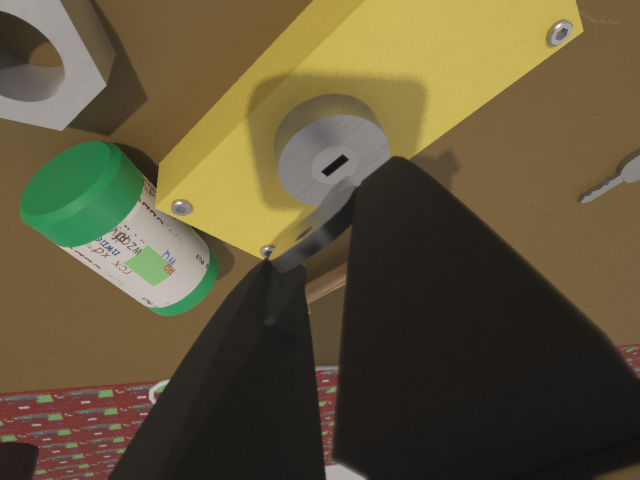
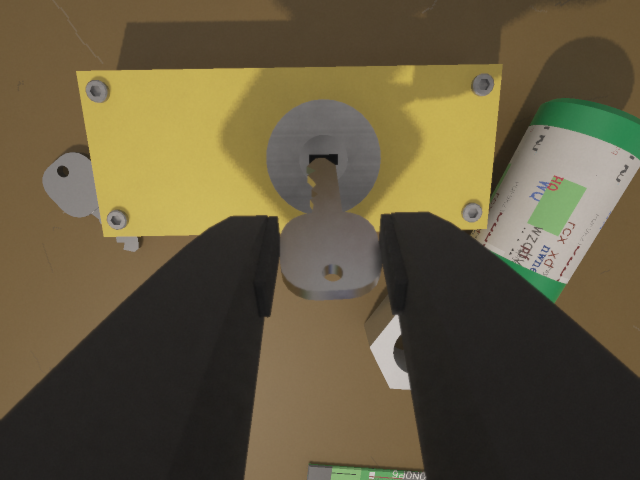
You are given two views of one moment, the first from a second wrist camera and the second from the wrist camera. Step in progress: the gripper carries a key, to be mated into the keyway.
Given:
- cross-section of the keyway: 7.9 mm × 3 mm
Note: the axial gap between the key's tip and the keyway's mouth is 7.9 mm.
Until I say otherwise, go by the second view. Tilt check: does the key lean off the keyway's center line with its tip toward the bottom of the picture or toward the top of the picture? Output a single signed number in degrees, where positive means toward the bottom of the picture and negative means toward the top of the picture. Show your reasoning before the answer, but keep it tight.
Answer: Tip at [320, 161]
30 mm back along its center line: [330, 256]
If it were straight, that would be at [323, 173]
The difference has a component of 88.2 px toward the bottom of the picture
At about 5.18 px/mm, that's 88.2 / 5.18 = 17.0 mm
Its tail end leans asin(17.0 / 30) = 35° that way, so its tip points toward the top of the picture
Final answer: -35

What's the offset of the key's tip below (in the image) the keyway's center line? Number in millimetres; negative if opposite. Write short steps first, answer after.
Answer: Tip at [320, 161], keyway at [323, 159]
Gap along the axis ≈ 7.9 mm
Pushed straight in, it lands at [319, 159]
Its miss has a component of 0.2 px toward the top of the picture
Scale that way ≈ 3.77 px/mm
Offset = 0.2 / 3.77 = 0.1 mm
Final answer: -0.1

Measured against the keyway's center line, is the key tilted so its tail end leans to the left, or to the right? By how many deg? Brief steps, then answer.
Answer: Tip at [320, 161]
30 mm back along its center line: [330, 256]
If it were straight, that would be at [323, 173]
The difference has a component of 8.4 px to the right
At about 5.28 px/mm, that's 8.4 / 5.28 = 1.6 mm
Its tail end leans asin(1.6 / 30) = 3° that way, so its tip points to the left
Final answer: 3 degrees right
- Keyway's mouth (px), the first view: [334, 165]
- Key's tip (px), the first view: [344, 182]
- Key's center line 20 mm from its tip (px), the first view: [327, 210]
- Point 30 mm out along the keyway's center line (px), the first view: [363, 250]
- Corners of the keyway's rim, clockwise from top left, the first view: [320, 171], [342, 153], [349, 159], [327, 176]
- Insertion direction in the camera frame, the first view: [-0.19, -0.76, 0.63]
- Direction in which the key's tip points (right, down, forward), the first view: [0.24, -0.42, 0.87]
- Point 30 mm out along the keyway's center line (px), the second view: [327, 169]
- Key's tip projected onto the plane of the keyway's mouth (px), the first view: [337, 163]
